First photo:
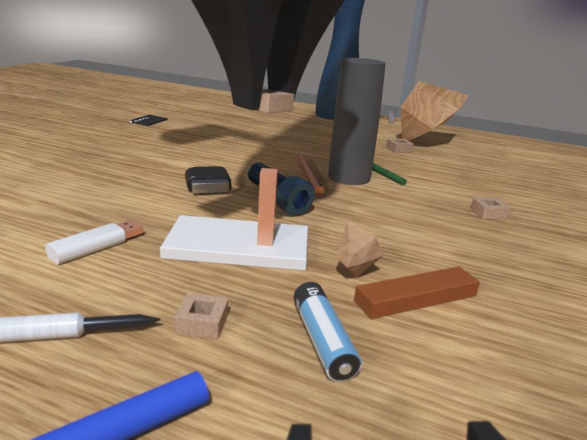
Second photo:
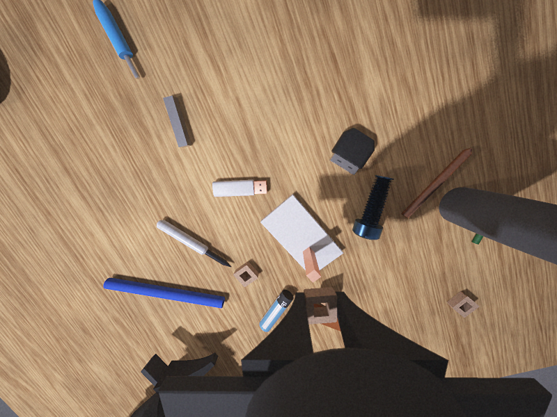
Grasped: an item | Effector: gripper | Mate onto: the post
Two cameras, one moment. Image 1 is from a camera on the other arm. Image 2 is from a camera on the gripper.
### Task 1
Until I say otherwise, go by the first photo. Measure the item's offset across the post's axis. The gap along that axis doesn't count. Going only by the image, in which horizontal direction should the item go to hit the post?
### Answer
Rightward
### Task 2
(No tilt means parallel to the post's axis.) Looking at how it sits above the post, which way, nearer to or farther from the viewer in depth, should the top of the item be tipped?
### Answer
Toward the viewer
